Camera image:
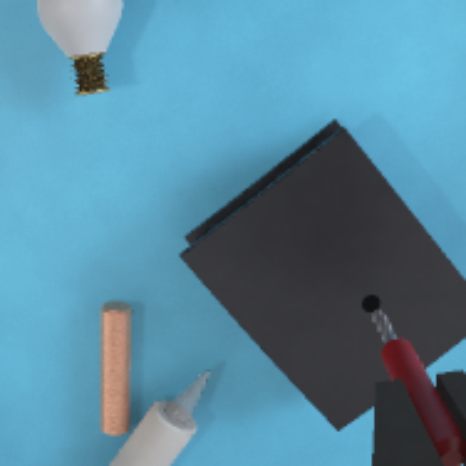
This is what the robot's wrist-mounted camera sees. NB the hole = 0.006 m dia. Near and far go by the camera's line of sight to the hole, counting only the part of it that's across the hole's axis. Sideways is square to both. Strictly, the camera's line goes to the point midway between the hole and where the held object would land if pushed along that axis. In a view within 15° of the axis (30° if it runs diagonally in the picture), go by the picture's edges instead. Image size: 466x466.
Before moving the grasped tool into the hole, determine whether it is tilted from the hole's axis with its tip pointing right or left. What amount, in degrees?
0°
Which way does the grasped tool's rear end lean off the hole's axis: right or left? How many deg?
0°
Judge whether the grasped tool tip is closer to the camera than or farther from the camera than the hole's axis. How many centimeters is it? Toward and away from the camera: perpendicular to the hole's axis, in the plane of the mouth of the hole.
closer, 0.1 cm
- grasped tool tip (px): [375, 310]
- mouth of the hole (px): [371, 303]
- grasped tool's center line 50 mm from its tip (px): [414, 386]
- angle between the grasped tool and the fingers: 1°
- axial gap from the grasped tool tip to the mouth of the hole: 0.8 cm
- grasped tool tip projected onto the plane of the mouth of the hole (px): [370, 300]
